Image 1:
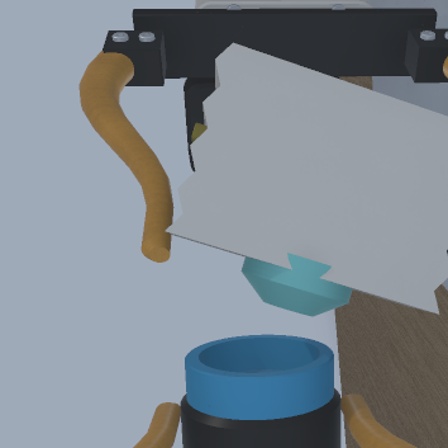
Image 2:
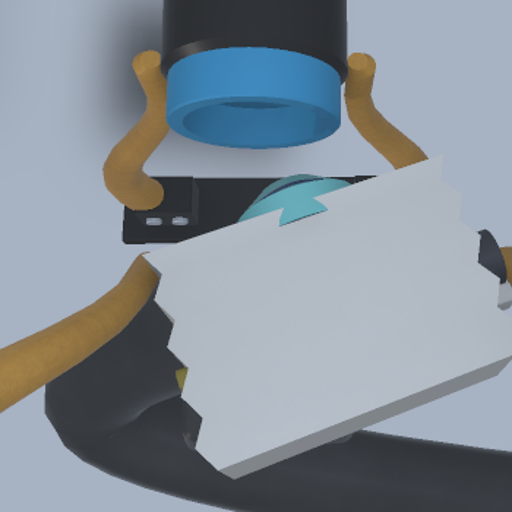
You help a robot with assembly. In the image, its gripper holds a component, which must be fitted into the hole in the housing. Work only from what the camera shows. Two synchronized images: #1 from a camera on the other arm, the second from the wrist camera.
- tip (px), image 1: (288, 309)
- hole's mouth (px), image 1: (259, 353)
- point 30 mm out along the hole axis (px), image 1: (255, 221)
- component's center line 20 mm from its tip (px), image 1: (314, 220)
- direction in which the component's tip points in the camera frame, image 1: [-0.29, 0.96, 0.03]
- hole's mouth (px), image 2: (254, 125)
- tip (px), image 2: (288, 188)
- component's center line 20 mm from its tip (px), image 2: (321, 279)
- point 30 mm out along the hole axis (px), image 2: (252, 278)
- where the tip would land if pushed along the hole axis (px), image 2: (288, 133)
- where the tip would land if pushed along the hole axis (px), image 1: (289, 359)
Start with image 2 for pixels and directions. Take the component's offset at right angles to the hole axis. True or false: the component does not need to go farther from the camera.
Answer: True
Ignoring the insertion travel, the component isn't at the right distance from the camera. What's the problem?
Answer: It's too far from the camera.
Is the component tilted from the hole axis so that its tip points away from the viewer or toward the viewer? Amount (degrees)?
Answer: 11° away
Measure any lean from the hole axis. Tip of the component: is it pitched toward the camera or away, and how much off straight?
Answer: Away, 11°
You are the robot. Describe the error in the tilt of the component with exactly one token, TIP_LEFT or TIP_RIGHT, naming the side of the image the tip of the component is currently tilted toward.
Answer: TIP_LEFT
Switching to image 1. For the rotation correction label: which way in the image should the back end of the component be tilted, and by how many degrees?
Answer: Left, 18°
